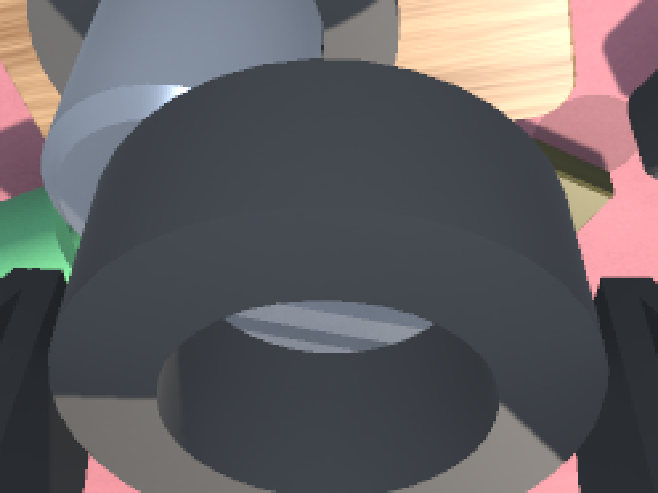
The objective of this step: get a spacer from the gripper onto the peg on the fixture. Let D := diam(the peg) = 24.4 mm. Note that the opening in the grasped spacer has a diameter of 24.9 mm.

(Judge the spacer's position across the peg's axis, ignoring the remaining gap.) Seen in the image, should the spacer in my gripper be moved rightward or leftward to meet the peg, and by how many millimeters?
Leftward, 14.3 mm
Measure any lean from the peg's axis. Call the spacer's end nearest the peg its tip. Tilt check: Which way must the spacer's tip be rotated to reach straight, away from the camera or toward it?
The tip must be rotated 5° toward the camera.
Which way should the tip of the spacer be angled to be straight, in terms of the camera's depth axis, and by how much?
Toward the camera, 5°
